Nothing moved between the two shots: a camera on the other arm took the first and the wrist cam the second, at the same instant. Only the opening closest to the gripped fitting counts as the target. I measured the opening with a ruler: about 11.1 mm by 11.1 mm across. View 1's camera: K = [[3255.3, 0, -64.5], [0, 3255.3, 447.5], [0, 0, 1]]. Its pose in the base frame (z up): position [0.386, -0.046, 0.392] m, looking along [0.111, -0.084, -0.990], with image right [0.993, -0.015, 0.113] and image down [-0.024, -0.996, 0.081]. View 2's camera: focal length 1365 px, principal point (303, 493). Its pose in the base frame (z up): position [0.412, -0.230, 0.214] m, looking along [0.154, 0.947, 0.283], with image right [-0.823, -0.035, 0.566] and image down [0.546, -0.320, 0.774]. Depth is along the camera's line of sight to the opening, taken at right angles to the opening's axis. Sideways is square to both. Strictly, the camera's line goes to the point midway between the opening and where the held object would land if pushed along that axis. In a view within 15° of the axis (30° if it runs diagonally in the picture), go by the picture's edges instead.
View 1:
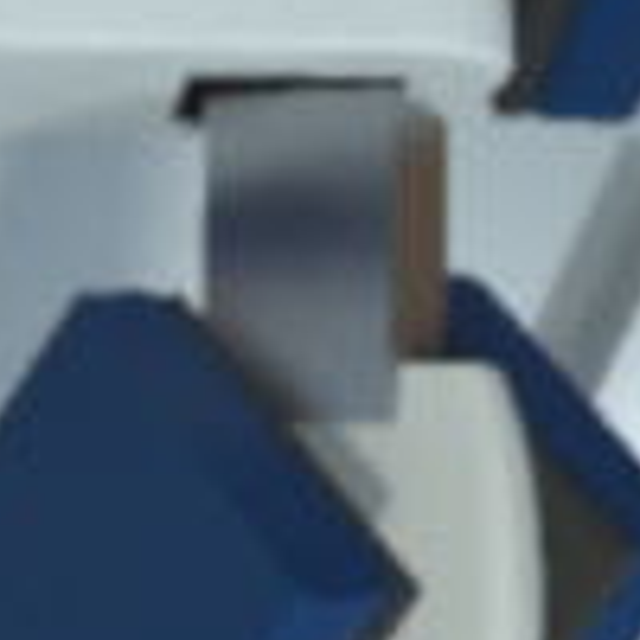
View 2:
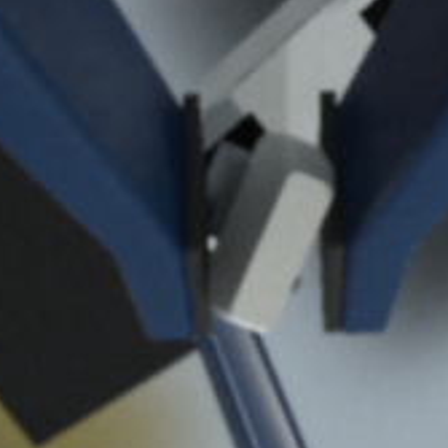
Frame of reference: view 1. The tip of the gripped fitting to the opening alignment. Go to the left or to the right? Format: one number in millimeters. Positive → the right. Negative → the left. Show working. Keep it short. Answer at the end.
Leading end at (329, 105), opening at (286, 99)
Gap along the axis ≈ 0.5 mm
Pushed straight in, it lands at (329, 95)
Its miss has a component of 43.7 px to the right
Scale that way ≈ 19.76 px/mm
Offset = 43.7 / 19.76 = 2.2 mm
Answer: -2.2

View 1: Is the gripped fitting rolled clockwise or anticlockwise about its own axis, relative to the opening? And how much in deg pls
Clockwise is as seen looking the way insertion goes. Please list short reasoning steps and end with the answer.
Across its leading end, its midline runs from (243, 109) to (418, 102)
Matched to the opening, that would run from (238, 102) to (420, 108)
So it's rolled about 25° anticlockwise
Answer: Anticlockwise, 25 degrees

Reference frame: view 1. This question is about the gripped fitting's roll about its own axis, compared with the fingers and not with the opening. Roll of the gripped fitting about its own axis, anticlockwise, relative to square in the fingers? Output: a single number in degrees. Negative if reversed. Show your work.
Across its leading end, its midline runs from (243, 109) to (418, 102)
Square in the fingers, that would run from (264, 115) to (397, 96)
So it's rolled about 26° clockwise
Answer: -26

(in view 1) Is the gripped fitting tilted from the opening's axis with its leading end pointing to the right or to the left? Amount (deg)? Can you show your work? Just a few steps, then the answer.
Leading end at (329, 105)
10 mm back along its center line: (324, 301)
If it were straight, that would be at (330, 300)
The difference has a component of 5.3 px to the left
At about 19.95 px/mm, that's 5.3 / 19.95 = 0.3 mm
Its tail end leans asin(0.3 / 10) = 2° that way, so its leading end points to the right
Answer: Right, 2 degrees

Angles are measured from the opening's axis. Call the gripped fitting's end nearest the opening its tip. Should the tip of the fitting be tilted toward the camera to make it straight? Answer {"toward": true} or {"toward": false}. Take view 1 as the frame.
{"toward": false}

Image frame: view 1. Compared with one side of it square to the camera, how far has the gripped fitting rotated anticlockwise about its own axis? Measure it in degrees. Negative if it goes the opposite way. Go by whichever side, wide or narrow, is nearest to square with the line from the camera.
18

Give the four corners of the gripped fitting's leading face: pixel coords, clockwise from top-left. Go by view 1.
(212, 94), (391, 86), (443, 116), (272, 123)

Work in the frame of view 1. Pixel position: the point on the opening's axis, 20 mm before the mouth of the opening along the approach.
(286, 489)

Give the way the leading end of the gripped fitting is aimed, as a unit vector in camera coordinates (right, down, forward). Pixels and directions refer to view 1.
[0.03, -1.00, 0.06]

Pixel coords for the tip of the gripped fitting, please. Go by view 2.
(240, 188)

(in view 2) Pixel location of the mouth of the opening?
(245, 170)

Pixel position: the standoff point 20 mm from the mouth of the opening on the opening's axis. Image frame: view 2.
(270, 208)

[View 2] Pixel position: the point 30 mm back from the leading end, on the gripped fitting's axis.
(271, 237)

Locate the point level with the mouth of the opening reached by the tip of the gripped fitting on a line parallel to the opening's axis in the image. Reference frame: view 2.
(239, 187)
